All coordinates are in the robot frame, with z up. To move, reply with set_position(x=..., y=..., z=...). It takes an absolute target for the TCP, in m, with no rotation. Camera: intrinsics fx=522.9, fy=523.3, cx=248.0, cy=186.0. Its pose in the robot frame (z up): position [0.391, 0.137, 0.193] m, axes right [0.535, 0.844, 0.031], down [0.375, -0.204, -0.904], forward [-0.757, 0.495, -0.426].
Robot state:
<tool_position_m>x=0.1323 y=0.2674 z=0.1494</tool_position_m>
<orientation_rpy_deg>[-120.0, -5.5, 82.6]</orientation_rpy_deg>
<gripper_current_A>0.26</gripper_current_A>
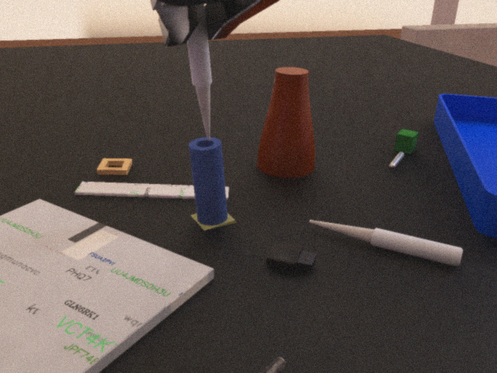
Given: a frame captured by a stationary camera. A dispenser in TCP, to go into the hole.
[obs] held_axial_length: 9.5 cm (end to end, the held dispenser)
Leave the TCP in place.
set_position(x=0.1323, y=0.2674, z=0.1494)
